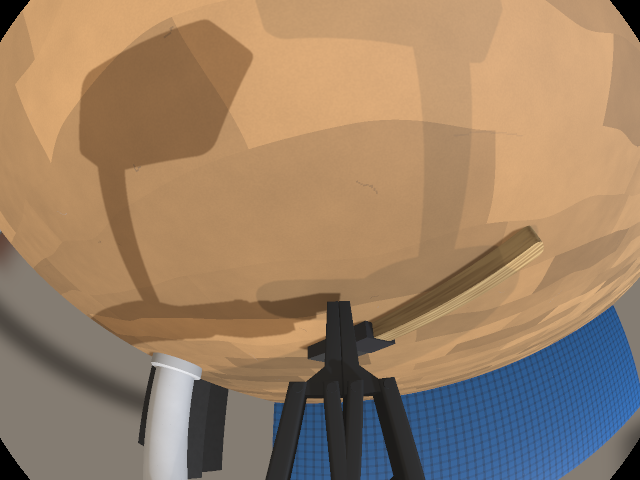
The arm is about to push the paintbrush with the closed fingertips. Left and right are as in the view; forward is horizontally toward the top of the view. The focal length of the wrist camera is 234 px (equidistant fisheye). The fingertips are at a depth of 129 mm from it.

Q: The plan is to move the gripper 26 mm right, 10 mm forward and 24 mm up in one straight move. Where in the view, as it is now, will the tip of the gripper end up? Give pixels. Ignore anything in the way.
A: (393, 339)

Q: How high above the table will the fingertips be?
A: 30 mm

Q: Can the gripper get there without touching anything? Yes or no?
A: Yes

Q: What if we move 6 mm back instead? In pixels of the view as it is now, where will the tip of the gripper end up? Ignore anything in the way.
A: (336, 314)

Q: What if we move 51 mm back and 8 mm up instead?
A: (333, 349)

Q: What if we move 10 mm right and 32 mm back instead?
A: (349, 329)

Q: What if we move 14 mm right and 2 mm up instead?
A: (362, 311)
